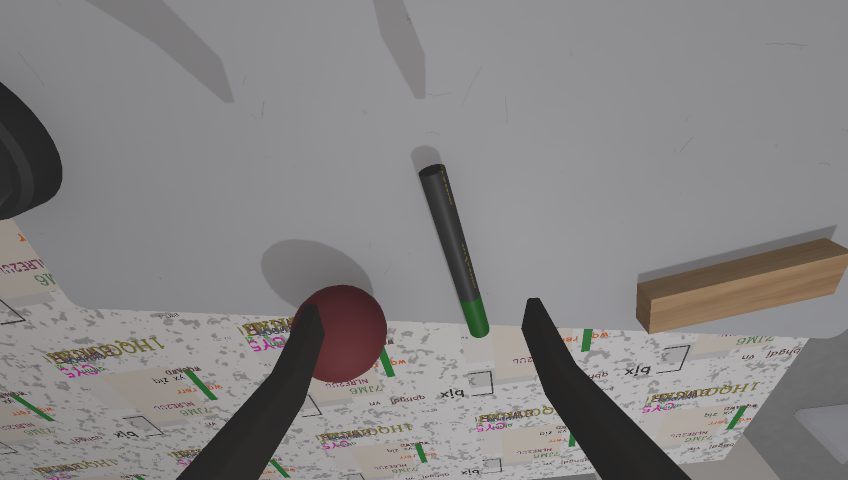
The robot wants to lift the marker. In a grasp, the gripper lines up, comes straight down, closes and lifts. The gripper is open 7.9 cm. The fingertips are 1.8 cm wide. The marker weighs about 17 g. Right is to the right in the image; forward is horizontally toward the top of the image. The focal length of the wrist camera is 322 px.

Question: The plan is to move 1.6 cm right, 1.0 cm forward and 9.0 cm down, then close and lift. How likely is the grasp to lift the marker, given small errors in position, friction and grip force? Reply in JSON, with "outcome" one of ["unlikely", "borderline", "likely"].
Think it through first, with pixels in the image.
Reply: Open fingertips: [380, 197] and [510, 193]
Their height above the table: 0.6 cm
Way in: clear.
The fingers overlap it by 1.0 cm from their tips.
Width at the pads: 1.9 cm
Once gripped, the pads press on it head-on.
Weight: about 17 g
Center of mass: [459, 263], 5.3 cm horizontally from the middle of where it's gripped
The pads can hold that.
Answer: {"outcome": "likely"}

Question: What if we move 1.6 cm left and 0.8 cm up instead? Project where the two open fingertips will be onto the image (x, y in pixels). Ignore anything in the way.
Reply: [270, 338] and [485, 331]

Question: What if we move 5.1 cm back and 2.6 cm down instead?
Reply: [349, 349] and [494, 345]

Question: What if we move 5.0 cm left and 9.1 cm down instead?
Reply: [276, 212] and [403, 208]
